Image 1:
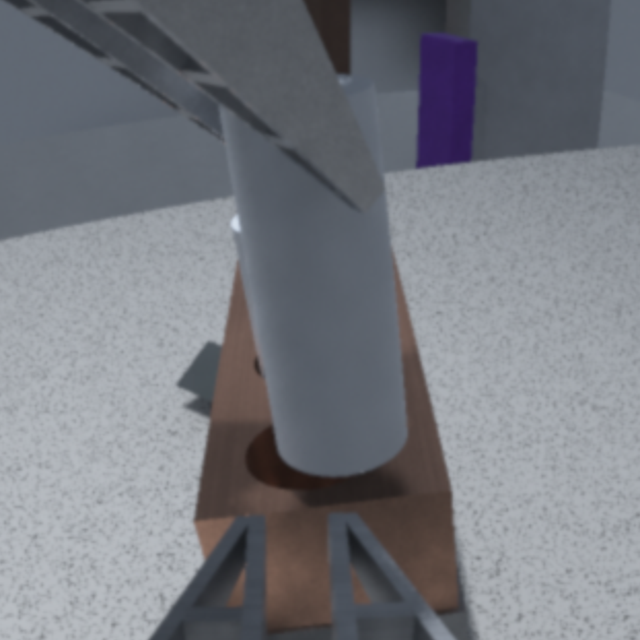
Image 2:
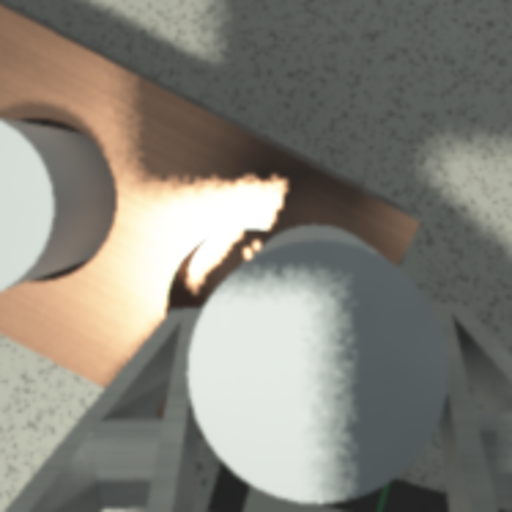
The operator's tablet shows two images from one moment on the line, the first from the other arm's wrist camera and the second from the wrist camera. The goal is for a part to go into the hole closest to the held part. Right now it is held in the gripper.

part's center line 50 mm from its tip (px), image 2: (317, 348)
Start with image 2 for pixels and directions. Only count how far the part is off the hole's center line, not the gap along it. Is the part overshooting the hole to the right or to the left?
right
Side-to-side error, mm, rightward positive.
11.2 mm
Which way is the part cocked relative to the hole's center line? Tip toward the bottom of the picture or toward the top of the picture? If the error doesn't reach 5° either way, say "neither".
neither
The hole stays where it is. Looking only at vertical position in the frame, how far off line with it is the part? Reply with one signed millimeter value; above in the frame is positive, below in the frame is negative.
+2.0 mm
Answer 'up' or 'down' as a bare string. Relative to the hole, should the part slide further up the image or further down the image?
down
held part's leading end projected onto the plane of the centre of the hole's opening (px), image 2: (315, 297)
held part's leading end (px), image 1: (342, 441)
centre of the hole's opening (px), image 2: (246, 309)
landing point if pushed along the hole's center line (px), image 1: (347, 471)
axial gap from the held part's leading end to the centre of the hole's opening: 6.9 mm
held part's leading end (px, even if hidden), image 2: (315, 302)
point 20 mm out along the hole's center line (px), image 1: (295, 361)
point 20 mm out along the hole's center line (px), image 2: (237, 327)
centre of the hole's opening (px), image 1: (311, 448)
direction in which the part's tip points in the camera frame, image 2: [0.01, 0.02, 1.00]
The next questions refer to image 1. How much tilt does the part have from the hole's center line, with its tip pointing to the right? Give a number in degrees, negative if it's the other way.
-1
